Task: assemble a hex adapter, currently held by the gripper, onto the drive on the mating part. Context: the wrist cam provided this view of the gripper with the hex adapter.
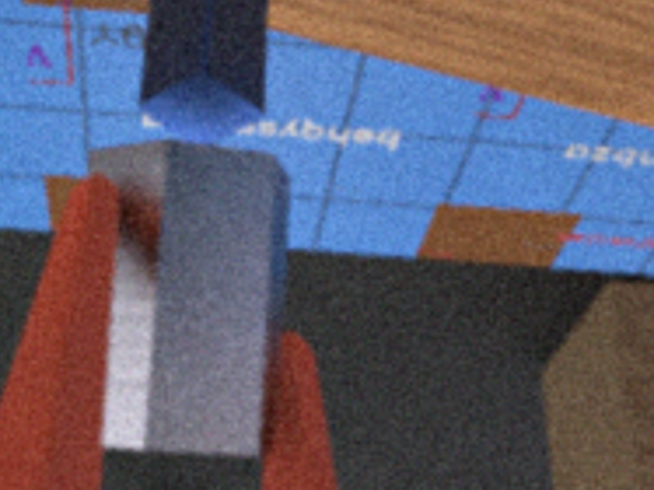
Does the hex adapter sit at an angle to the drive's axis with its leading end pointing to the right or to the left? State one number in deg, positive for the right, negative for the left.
0
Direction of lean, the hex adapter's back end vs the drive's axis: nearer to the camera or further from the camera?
Further
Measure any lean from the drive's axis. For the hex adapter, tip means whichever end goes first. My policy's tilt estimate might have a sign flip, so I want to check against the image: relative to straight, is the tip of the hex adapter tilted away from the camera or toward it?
The tip is tilted toward the camera.
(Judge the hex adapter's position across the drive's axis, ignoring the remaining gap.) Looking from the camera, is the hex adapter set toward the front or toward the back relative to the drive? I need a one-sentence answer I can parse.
It is set toward the front.
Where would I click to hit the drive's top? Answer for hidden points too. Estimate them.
(201, 112)
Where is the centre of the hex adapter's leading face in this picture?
(193, 163)
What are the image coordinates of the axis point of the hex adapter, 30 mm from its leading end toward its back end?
(175, 400)
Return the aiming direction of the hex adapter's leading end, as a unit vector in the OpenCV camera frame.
[0.07, -0.98, 0.20]
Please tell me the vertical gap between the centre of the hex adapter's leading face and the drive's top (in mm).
9.5 mm
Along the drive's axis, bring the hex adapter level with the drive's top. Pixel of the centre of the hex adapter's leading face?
(197, 104)
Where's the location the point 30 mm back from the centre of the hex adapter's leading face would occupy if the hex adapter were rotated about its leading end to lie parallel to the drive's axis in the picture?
(177, 381)
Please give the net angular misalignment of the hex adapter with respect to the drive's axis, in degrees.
21°
